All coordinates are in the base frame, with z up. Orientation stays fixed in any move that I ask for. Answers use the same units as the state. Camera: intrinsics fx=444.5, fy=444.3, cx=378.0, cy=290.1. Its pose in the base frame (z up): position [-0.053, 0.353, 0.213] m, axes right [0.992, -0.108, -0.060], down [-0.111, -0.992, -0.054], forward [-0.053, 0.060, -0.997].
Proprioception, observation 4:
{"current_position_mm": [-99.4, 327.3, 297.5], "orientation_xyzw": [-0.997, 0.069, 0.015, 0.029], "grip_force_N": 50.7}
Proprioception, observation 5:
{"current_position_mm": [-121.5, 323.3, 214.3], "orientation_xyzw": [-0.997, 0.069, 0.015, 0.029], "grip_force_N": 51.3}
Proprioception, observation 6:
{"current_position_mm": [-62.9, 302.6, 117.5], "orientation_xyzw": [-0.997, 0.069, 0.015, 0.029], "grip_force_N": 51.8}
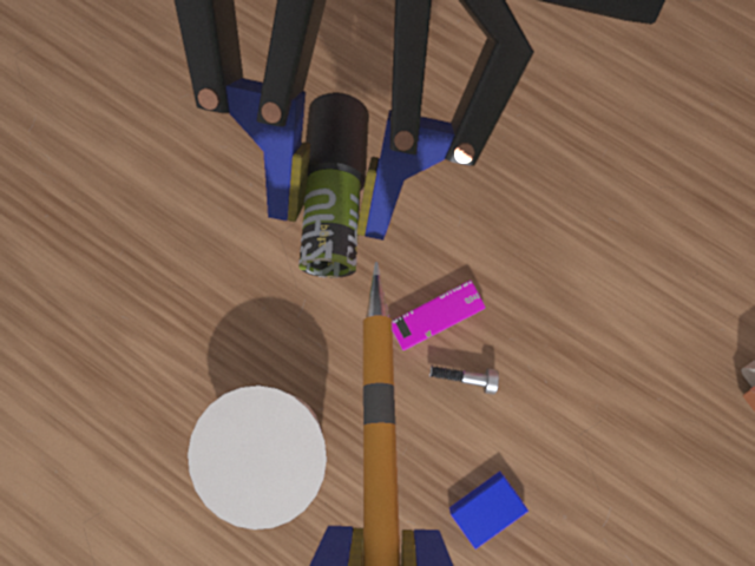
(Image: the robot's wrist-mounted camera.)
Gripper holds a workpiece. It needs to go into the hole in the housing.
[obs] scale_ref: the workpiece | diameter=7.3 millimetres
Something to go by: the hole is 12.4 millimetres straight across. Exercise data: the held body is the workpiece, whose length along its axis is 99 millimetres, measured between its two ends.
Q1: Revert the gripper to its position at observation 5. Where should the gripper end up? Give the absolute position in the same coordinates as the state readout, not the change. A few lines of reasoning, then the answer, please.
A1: Now at [-62.9, 302.6, 117.5]
Move by [-58.6, 20.7, 96.8]
x: -62.9 - 58.6 = -121.5
y: 302.6 + 20.7 = 323.3
z: 117.5 + 96.8 = 214.3
So: [-121.5, 323.3, 214.3]
